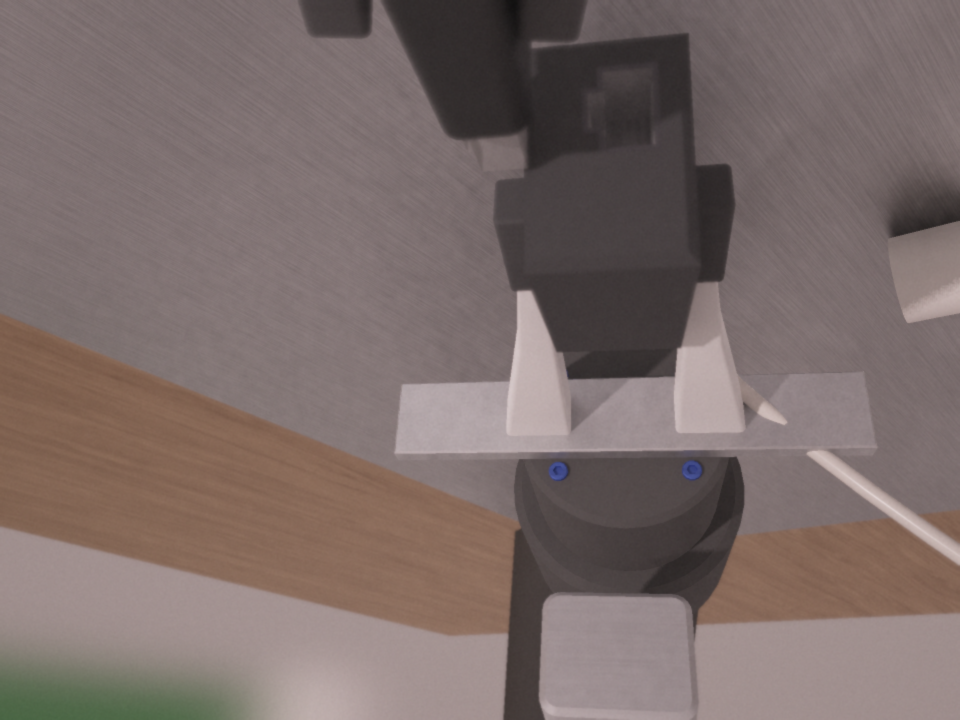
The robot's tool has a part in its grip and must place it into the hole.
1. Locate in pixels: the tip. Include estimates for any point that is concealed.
[505, 134]
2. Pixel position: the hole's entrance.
[628, 107]
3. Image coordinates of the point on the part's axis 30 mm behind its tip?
[462, 6]
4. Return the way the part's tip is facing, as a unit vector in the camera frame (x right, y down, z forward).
[0.19, 0.21, 0.96]
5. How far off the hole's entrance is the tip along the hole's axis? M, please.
0.0015 m
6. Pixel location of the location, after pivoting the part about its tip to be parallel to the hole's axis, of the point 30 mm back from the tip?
[464, 6]
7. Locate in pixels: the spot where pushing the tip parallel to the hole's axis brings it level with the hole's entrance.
[506, 138]
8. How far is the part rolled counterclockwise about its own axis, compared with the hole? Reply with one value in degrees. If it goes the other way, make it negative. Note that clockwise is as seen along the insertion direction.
0
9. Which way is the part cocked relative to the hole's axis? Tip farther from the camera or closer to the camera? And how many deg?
0°
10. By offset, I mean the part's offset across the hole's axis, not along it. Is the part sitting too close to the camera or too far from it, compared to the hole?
Too close
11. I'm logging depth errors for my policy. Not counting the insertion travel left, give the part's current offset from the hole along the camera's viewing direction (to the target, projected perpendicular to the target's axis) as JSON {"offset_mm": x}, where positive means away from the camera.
{"offset_mm": -1.0}
